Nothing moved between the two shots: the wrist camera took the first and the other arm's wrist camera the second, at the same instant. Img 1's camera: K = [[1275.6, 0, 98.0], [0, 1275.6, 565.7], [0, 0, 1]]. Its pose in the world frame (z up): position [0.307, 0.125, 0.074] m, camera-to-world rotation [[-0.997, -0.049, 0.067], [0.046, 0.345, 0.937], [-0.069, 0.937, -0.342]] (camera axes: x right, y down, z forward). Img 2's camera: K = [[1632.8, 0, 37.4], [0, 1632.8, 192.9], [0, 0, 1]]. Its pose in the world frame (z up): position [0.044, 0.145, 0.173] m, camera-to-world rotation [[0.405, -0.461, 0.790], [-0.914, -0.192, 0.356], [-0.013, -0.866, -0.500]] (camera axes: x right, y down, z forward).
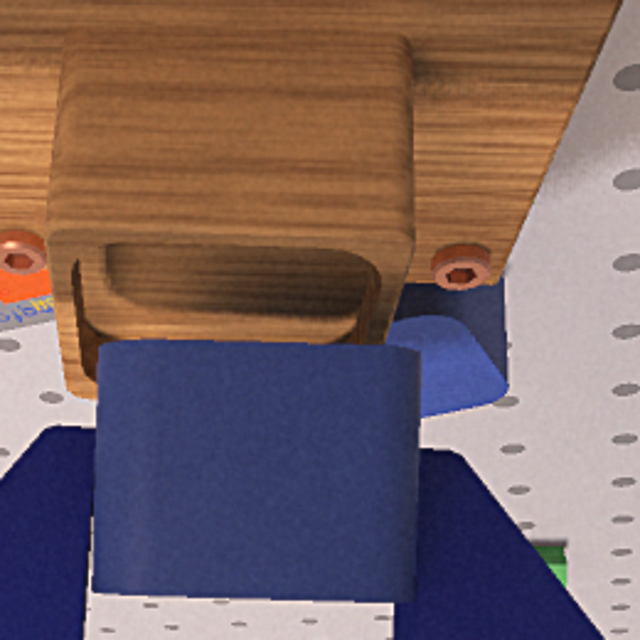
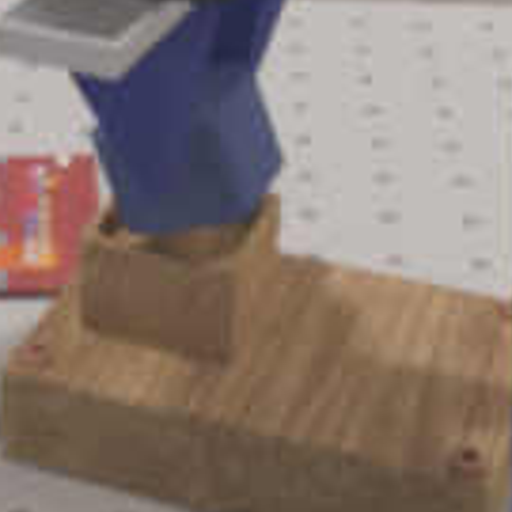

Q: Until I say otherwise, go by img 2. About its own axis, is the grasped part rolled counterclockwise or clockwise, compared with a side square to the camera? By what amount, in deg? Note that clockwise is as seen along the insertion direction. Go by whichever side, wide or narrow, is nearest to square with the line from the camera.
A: clockwise, 30°
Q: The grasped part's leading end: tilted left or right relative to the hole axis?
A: right
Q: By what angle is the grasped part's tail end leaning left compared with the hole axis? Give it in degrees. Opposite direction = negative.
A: 20
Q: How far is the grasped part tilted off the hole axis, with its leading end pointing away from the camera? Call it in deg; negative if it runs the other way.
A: -6
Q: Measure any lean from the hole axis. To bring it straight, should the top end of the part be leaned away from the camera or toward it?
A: Lean it 6 degrees toward the camera.
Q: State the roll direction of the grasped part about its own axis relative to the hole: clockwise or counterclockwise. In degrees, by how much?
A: clockwise, 3°
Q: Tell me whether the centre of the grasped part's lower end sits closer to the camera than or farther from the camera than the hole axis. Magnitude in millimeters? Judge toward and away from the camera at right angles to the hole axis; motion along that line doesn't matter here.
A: closer, 4.1 mm
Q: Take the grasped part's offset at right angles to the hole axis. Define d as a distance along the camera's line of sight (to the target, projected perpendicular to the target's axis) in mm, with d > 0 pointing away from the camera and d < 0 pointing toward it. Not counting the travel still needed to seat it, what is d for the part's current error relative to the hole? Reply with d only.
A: -4.1
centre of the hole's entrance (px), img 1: [220, 329]
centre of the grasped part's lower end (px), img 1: [249, 365]
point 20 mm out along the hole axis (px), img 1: [212, 522]
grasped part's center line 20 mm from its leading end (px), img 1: [242, 587]
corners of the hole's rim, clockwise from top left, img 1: [66, 239], [391, 250], [347, 402], [84, 392]
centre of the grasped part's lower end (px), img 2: [205, 195]
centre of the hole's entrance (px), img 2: [182, 214]
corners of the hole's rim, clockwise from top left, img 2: [141, 169], [272, 195], [228, 264], [89, 234]
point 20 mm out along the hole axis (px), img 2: [185, 123]
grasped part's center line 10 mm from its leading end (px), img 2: [189, 149]
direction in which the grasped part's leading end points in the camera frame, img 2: [0.35, 0.87, 0.35]
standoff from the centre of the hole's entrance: 6.8 mm
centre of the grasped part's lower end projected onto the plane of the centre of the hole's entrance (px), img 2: [204, 226]
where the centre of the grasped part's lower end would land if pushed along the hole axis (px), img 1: [251, 300]
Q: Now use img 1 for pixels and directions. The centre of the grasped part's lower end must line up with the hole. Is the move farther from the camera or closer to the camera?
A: farther
